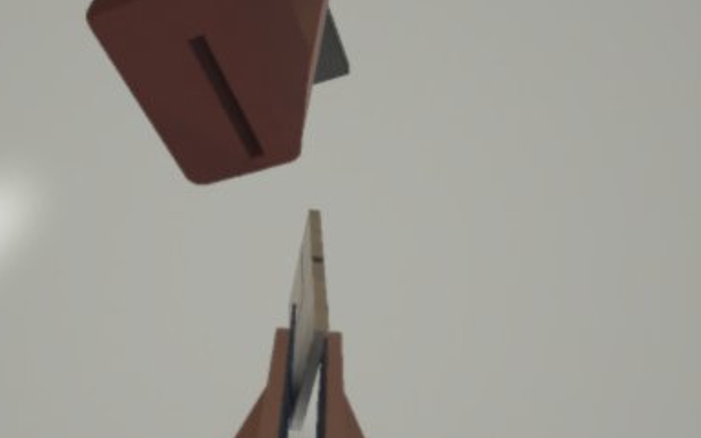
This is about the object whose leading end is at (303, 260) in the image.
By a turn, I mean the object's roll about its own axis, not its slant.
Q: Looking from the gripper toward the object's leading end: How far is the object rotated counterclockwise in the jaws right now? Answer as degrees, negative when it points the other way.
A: -7.5

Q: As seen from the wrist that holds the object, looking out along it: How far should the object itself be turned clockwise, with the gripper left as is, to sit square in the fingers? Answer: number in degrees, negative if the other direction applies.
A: -7.5

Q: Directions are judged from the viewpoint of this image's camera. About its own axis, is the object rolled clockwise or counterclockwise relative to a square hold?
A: clockwise

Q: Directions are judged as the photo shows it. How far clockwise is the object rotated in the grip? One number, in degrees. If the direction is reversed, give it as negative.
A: 7.5
